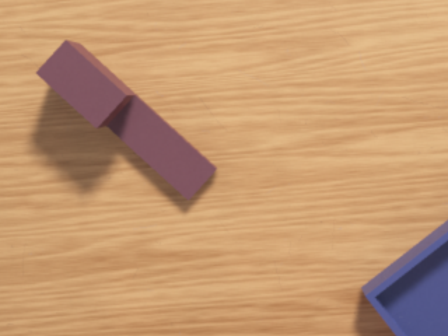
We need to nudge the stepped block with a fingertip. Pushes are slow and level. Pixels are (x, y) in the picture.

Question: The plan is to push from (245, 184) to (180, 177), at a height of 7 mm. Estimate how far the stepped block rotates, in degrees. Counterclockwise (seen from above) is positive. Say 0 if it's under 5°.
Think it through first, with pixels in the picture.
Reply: In the picture, it goes mostly left.
The center of mass is at (105, 99).
The push's line passes below the center of mass.
Pushing left, below the center of mass, turns it clockwise.
Answer: -9
